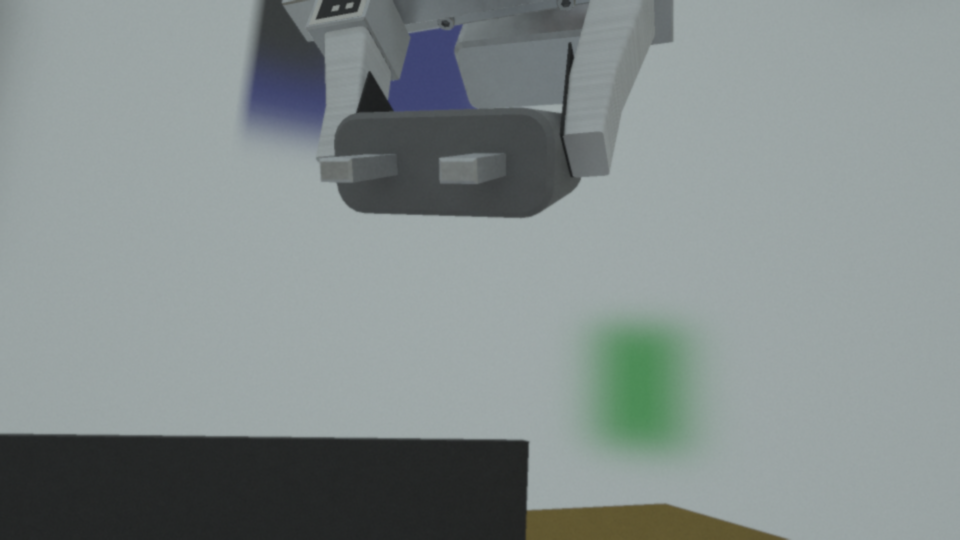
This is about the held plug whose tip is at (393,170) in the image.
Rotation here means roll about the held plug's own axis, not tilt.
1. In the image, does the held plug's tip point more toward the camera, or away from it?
Toward

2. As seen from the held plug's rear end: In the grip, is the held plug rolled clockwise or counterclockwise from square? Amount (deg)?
Counterclockwise, 4°

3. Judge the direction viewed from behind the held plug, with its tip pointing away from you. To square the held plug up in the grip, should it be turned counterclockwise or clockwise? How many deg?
Clockwise, 4°

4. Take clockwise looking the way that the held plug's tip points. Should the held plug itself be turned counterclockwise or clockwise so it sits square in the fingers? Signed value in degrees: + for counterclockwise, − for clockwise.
-4

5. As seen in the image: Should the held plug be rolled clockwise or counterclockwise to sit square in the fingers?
Counterclockwise
